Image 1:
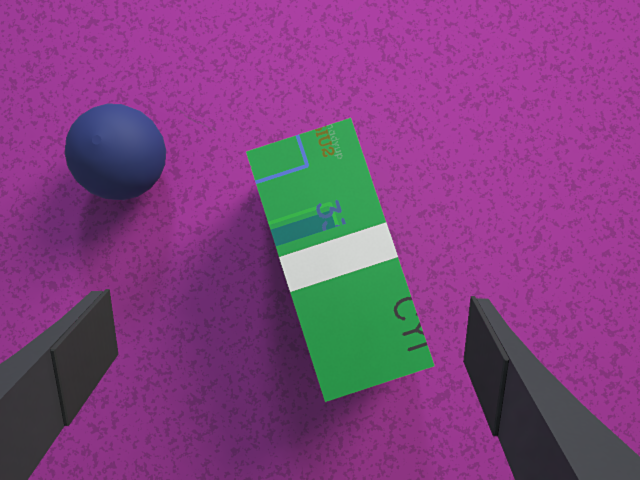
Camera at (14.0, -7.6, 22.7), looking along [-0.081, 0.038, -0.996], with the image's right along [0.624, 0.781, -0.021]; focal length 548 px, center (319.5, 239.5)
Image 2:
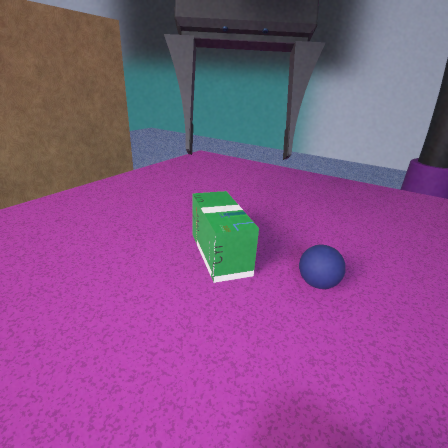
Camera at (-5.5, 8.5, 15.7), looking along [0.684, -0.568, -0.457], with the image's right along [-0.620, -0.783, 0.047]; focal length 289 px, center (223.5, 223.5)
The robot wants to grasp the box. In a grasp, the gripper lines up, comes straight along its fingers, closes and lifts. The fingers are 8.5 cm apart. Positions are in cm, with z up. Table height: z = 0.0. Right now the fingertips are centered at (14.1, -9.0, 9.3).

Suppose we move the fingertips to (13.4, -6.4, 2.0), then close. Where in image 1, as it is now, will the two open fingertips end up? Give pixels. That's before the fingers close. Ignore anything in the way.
(234, 254) and (460, 258)

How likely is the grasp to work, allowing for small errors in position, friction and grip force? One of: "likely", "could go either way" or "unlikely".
likely
